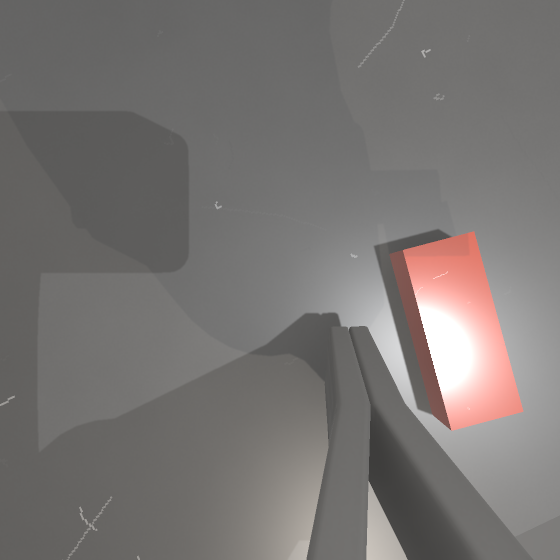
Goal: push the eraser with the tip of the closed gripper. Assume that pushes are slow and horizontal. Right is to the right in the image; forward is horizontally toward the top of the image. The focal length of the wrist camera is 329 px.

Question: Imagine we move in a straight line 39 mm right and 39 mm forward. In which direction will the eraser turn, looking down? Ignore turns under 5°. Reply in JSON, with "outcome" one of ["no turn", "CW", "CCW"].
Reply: {"outcome": "CW"}

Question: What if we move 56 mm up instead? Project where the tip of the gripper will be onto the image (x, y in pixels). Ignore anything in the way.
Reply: (436, 457)
